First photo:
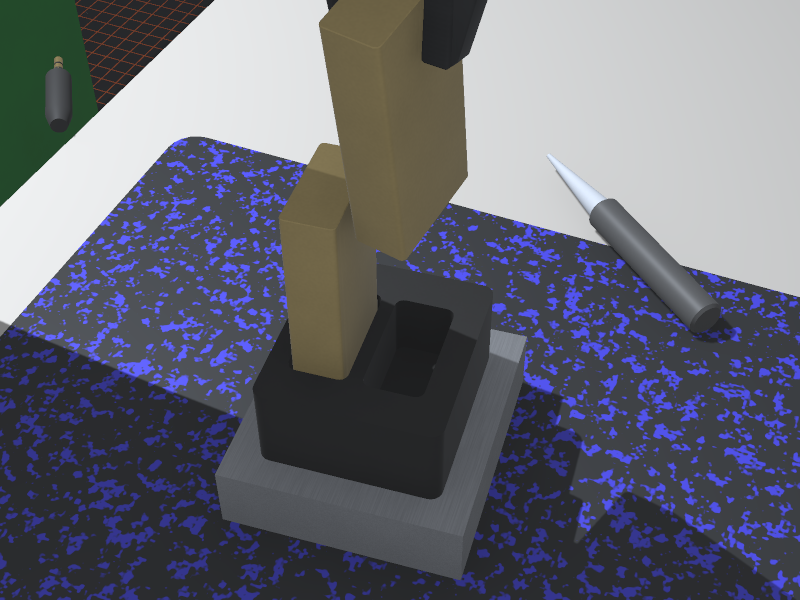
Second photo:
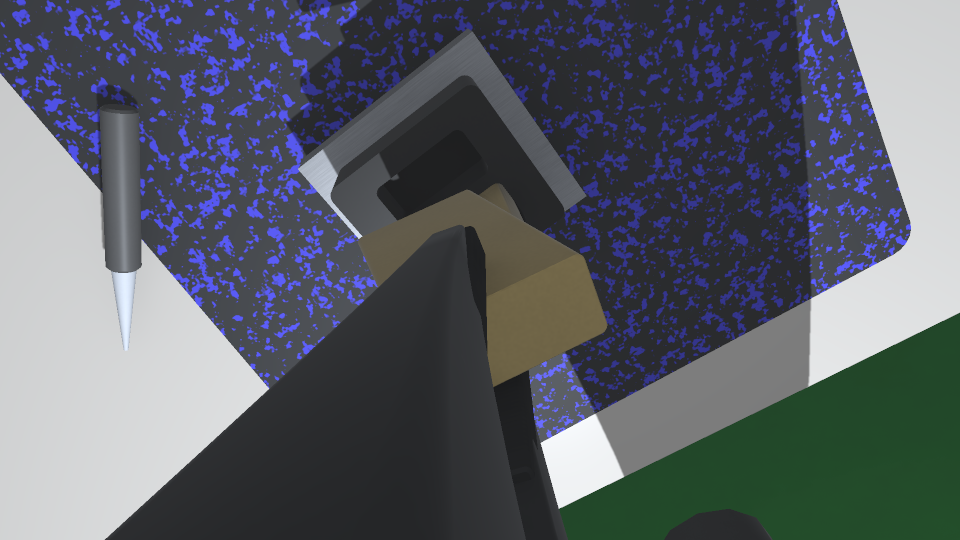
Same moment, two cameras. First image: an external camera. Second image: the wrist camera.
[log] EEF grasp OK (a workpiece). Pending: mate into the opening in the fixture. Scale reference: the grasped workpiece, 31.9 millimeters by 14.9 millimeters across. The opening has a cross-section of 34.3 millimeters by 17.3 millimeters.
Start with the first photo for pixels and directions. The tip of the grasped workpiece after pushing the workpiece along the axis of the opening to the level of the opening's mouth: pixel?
(412, 335)

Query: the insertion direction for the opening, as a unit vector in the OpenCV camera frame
[0.00, 0.71, 0.71]

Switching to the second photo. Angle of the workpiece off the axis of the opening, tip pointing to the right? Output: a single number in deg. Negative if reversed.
-10

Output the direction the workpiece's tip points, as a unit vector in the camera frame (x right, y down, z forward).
[-0.26, -0.26, 0.93]

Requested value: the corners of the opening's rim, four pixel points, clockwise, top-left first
(373, 191), (458, 126), (491, 169), (407, 232)

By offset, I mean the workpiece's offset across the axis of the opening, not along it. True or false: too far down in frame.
True

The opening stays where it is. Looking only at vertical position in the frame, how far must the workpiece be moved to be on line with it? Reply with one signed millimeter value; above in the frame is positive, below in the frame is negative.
+3.1 mm

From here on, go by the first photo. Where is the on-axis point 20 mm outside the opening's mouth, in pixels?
(409, 295)

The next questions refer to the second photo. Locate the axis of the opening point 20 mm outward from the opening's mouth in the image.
(434, 198)

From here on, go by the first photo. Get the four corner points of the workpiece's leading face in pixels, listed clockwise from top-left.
(420, 152), (470, 174), (404, 263), (353, 239)

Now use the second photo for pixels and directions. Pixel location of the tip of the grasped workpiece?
(425, 239)

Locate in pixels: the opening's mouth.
(432, 180)

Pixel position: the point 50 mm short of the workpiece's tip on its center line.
(473, 293)

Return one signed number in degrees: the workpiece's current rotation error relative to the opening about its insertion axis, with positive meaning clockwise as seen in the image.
16

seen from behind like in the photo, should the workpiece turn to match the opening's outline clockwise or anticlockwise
anticlockwise

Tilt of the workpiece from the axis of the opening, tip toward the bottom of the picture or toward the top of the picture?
down

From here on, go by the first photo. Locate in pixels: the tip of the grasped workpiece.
(412, 206)

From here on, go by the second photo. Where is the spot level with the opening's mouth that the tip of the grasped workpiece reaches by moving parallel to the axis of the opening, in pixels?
(422, 190)

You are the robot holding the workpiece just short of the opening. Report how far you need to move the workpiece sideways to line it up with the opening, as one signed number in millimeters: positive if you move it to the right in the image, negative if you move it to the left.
+3.2 mm

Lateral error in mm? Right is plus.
-3.2 mm

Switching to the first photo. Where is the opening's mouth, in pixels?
(409, 346)

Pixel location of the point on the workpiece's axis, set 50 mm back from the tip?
(397, 66)

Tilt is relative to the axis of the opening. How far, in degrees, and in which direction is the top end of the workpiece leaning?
4° to the left

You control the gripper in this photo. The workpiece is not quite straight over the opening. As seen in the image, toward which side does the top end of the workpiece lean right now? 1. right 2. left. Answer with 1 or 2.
2
